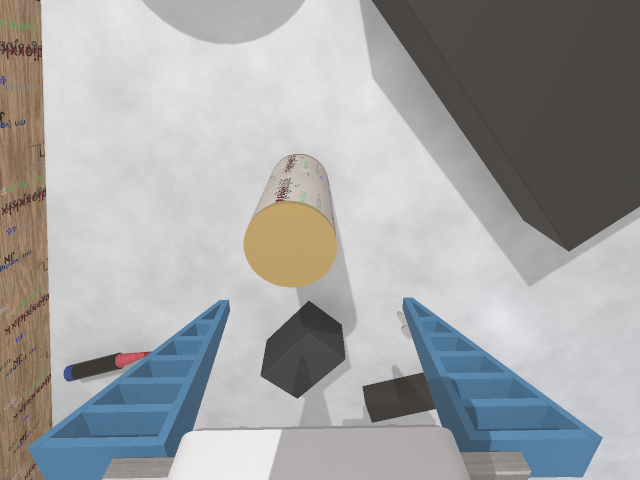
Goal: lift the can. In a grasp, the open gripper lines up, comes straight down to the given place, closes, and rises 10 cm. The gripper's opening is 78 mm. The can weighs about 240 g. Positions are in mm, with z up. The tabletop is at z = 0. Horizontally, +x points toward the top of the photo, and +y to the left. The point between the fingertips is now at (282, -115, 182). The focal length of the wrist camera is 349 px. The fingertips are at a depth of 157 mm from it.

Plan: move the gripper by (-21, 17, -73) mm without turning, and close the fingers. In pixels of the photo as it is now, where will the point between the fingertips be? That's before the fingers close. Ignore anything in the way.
(289, 265)

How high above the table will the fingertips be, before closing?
109 mm

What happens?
It slips out as the fingers close.
